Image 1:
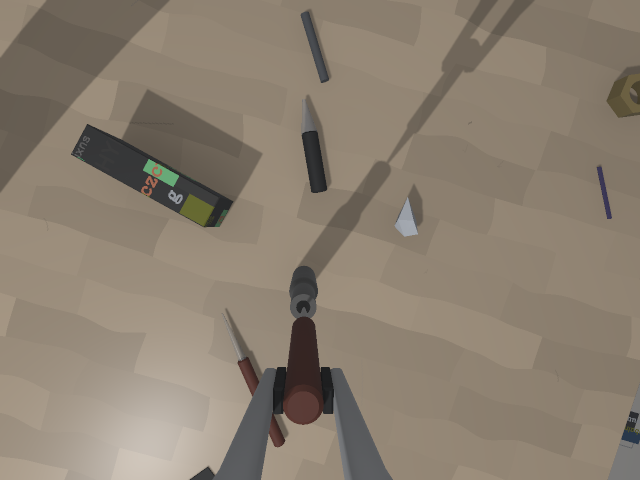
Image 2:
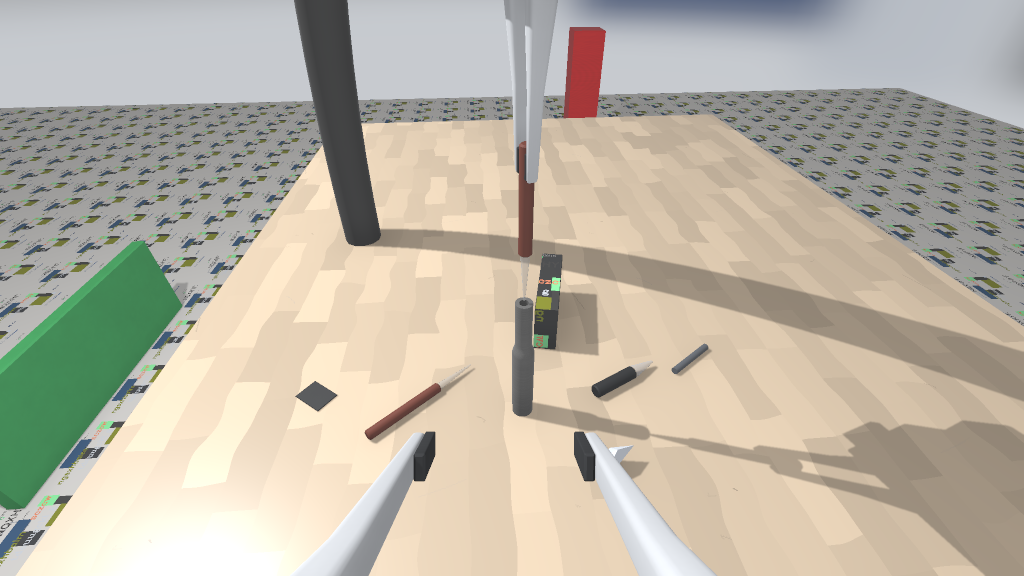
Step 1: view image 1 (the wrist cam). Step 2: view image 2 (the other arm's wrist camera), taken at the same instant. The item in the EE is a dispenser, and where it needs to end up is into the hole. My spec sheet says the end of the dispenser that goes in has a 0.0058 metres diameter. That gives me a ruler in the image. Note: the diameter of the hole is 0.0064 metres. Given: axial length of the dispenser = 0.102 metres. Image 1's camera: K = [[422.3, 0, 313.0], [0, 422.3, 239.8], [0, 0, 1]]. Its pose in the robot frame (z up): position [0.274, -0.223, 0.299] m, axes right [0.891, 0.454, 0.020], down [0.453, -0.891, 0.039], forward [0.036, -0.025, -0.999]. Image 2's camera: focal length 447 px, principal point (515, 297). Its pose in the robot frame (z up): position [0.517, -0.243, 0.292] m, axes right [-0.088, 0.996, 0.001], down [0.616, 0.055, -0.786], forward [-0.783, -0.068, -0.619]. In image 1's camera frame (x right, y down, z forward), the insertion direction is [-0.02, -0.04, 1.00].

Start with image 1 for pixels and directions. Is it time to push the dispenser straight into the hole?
Yes. It's lined up and straight, so slide it straight in.
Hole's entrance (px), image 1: (303, 307)
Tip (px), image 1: (303, 308)
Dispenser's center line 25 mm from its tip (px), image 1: (303, 321)
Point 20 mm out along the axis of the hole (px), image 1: (303, 317)
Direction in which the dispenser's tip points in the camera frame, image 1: [-0.02, -0.04, 1.00]
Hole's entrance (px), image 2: (524, 302)
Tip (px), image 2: (524, 300)
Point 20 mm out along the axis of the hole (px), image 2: (524, 278)
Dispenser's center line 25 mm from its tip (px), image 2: (524, 268)
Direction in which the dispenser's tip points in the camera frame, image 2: [0.00, 0.79, 0.62]
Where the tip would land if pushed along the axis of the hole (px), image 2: (524, 303)
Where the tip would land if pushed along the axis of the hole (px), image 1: (303, 307)
